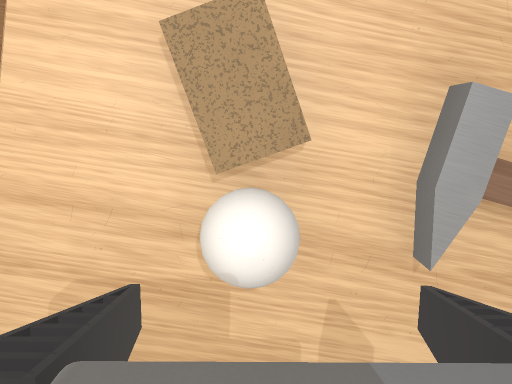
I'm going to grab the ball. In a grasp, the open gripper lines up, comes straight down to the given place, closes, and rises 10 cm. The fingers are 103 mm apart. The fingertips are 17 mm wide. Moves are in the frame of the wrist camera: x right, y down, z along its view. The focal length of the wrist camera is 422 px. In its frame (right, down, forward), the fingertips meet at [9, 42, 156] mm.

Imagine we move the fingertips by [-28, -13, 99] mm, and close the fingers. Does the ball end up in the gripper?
Yes
